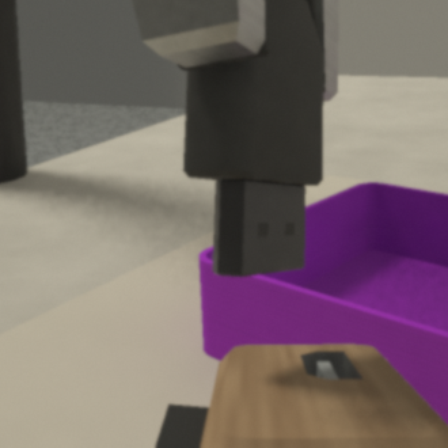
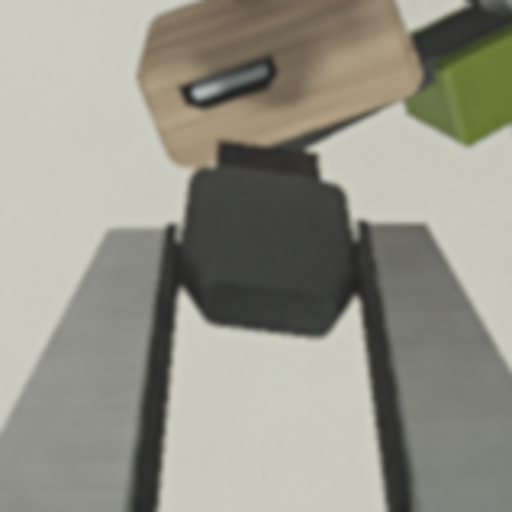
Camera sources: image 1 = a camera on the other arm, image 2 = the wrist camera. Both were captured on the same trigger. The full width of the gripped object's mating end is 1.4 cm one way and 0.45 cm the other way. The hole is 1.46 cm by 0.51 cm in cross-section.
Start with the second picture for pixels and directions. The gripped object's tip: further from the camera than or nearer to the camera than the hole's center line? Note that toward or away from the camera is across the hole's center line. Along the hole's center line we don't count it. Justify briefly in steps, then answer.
The second picture: leading end at [266, 159], hole at [230, 85]
The first picture: leading end at [256, 271], hole at [328, 364]
Let g be the gap along the axis, d the offset away from the second picture's camera, and s the offset to the right in the second picture
s ≈ 5.3 mm
In the second picture it looks 9.4 mm out along the axis: 0.47 g + 0.88 d - 0.03 s = 9.4
In the first picture it looks 8.6 mm out along the axis: 0.98 g + 0.05 d - 0.18 s = 8.6
Solving: g = 9.5 mm, d = 5.8 mm
So: further
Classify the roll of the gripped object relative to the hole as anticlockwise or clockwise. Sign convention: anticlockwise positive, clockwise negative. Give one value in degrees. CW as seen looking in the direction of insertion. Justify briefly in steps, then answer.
Across its leading end, its midline runs from [215, 153] to [316, 166]
Matched to the hole, that would run from [218, 176] to [314, 143]
So it's rolled about 28° clockwise
So: -28
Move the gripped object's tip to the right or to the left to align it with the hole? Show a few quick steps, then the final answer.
Leading end at [266, 159], hole at [230, 85]
Gap along the axis ≈ 9.4 mm
Pushed straight in, it lands at [265, 123]
Its miss has a component of 36.0 px to the right
Scale that way ≈ 6.84 px/mm
Offset = 36.0 / 6.84 = 5.3 mm
So: left
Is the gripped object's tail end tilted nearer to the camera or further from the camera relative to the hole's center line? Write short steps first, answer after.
If it were straight, the gripped object would be seen about 32° from end-on
It's seen about 30° from end-on
Its tail end leans 32 - 30 = 2° nearer to the camera, so its leading end points further from the camera
So: nearer
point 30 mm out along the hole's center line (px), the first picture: [322, 77]
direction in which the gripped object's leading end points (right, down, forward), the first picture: [-0.02, 0.98, -0.18]
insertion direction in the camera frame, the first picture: [0.00, 0.98, -0.18]
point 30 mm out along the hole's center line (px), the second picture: [223, 213]
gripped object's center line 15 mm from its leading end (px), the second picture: [267, 226]
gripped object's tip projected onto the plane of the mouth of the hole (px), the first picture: [256, 369]
